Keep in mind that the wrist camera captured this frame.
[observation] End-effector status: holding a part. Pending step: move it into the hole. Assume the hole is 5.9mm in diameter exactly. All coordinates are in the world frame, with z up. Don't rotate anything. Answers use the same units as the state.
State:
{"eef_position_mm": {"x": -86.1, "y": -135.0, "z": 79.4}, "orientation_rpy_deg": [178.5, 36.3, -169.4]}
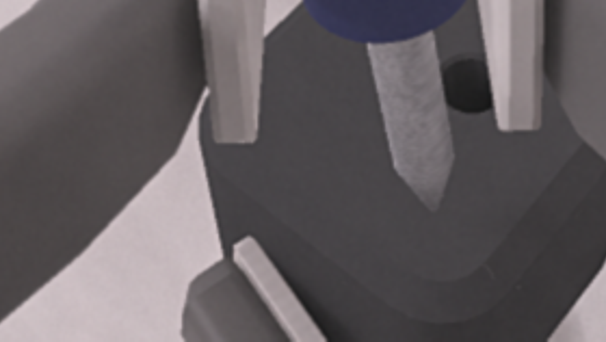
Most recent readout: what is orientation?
[178.5, 36.3, -169.4]
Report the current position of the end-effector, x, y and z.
{"x": -86.1, "y": -135.0, "z": 79.4}
